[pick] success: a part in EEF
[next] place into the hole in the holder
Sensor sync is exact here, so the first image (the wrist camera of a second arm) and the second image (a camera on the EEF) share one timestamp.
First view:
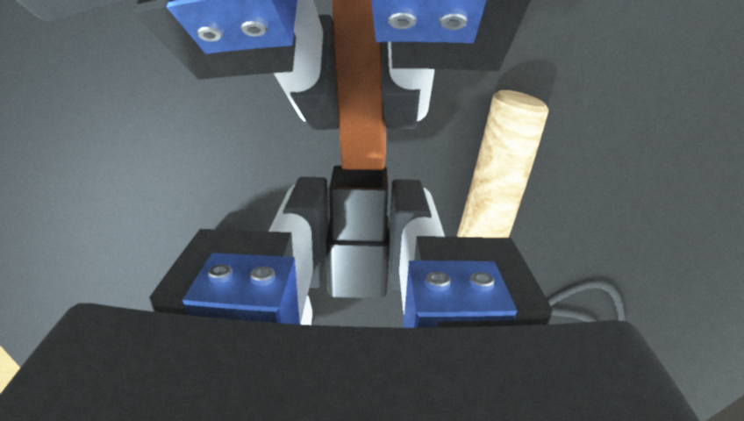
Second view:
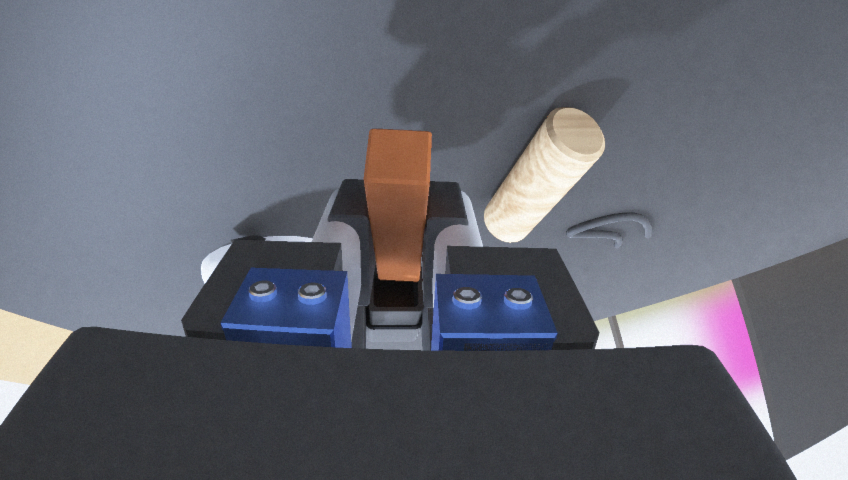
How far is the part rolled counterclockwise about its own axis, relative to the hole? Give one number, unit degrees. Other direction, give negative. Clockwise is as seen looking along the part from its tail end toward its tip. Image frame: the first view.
-5
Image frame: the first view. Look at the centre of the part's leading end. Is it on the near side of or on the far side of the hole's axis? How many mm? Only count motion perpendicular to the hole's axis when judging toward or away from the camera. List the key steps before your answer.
The first view: tip at [364, 161], hole at [359, 177]
The second view: tip at [399, 261], hole at [395, 285]
Let g be the gap along the axis, d the offset away from the first view's camera, and s the offset to the right in the first view
s ≈ 1.5 mm
In the first view it looks 5.1 mm out along the axis: 0.9 g + 0.43 d = 5.1
In the second view it looks 8.1 mm out along the axis: 0.32 g + 0.93 d + 0.15 s = 8.1
Solving: g = 1.9 mm, d = 7.8 mm
Answer: 7.8 mm to the far side
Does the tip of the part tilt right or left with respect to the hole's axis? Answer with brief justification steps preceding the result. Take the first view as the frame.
Tip at [364, 161]
30 mm back along its center line: [361, 72]
If it were straight, that would be at [366, 72]
The difference has a component of 5.6 px left
At about 3.3 px/mm, that's 5.6 / 3.3 = 1.7 mm
Its tail end leans asin(1.7 / 30) = 3° that way, so its tip points right
Answer: right
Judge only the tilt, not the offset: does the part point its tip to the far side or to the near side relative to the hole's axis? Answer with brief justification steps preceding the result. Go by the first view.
Tip at [364, 161]
30 mm back along its center line: [361, 72]
If it were straight, that would be at [366, 72]
The difference has a component of 0.5 px to the near side
At about 0.64 px/mm, that's 0.5 / 0.64 = 0.8 mm
Its tail end leans asin(0.8 / 30) = 2° that way, so its tip points to the far side
Answer: far side
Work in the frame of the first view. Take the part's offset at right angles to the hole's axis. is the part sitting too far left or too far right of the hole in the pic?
too far right
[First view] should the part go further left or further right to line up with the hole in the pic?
further left
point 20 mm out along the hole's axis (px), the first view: [360, 116]
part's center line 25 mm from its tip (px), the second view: [399, 232]
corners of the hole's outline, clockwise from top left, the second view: [373, 264], [417, 264], [418, 306], [373, 307]
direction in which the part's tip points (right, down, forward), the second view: [-0.04, 0.38, 0.92]
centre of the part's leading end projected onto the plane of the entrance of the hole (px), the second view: [399, 263]
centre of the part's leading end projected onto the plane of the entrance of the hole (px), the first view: [364, 167]
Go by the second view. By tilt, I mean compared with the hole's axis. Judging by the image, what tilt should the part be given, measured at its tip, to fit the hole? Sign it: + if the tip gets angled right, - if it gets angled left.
-3°
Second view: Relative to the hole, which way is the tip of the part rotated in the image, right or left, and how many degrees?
Right, 3 degrees
